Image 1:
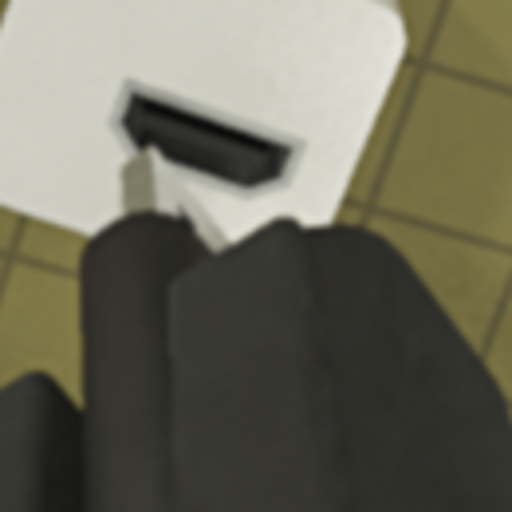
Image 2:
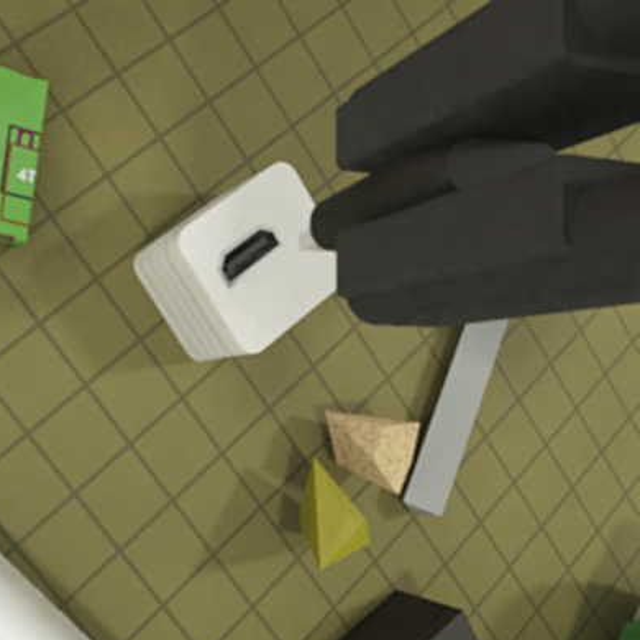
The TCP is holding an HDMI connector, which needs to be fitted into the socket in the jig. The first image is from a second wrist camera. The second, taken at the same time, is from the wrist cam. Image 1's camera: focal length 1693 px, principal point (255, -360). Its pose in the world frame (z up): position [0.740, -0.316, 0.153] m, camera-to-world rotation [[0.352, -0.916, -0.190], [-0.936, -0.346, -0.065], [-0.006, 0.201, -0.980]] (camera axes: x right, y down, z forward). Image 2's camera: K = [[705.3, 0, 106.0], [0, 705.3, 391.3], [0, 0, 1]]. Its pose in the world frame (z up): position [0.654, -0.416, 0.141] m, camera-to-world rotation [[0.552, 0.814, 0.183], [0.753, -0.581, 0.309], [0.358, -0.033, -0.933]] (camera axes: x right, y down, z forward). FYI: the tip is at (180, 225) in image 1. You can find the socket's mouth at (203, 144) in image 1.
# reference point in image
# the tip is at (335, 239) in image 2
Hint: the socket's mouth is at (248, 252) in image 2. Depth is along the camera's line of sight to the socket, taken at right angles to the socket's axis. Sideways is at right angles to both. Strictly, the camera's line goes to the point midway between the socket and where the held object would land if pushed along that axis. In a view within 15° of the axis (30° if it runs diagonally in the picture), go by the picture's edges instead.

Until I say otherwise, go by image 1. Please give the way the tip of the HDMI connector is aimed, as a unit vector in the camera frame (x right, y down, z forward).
[-0.12, -0.32, 0.94]
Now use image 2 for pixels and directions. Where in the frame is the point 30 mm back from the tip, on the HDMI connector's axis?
(452, 190)
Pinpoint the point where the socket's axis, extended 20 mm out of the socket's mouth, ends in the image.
(312, 227)
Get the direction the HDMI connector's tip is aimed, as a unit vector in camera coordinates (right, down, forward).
[-0.19, 0.00, 0.98]
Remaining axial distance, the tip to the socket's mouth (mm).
20.5 mm
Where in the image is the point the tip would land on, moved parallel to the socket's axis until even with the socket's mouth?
(267, 263)
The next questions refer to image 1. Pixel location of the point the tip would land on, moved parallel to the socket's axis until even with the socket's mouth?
(192, 93)
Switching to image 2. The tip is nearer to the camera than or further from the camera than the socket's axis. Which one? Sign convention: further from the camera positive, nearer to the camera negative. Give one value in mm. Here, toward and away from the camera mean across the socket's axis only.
3.4
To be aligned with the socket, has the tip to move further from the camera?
no
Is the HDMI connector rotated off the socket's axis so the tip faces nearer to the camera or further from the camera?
further
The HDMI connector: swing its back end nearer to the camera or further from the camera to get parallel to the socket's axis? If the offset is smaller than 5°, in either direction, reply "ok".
further
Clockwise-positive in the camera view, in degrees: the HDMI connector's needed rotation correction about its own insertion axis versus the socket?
-35.7°
